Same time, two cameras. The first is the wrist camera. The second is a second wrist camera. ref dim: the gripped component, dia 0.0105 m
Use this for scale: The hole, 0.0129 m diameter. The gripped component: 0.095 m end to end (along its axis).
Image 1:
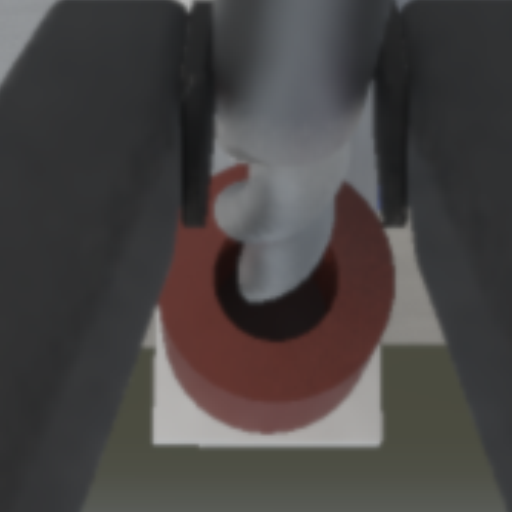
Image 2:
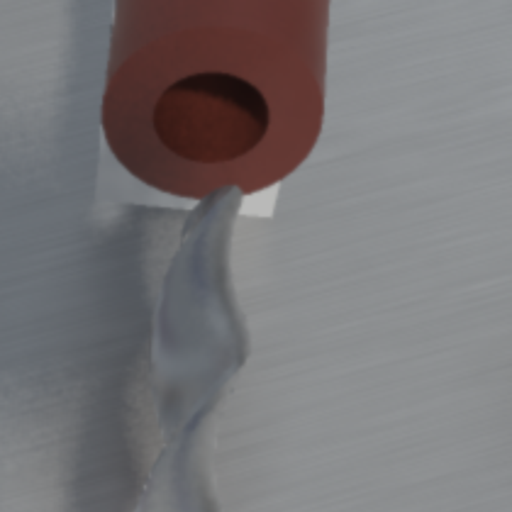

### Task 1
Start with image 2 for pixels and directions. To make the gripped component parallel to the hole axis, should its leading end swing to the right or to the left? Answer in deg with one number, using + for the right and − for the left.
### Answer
0

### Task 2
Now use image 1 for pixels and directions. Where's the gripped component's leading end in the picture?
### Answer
(269, 247)

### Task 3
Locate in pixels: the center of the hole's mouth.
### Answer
(276, 276)

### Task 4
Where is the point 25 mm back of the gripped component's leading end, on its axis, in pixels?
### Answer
(277, 186)

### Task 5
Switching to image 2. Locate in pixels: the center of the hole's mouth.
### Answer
(210, 119)

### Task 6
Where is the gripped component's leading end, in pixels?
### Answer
(211, 217)

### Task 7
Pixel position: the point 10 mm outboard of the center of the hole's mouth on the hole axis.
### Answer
(204, 186)

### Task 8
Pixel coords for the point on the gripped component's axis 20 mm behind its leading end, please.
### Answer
(198, 366)

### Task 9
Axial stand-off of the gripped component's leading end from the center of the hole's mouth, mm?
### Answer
14.3 mm

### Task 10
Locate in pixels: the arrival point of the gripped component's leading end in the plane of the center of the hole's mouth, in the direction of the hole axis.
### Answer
(220, 120)

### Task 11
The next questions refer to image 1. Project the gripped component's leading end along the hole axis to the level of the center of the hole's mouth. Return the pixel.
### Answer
(265, 276)
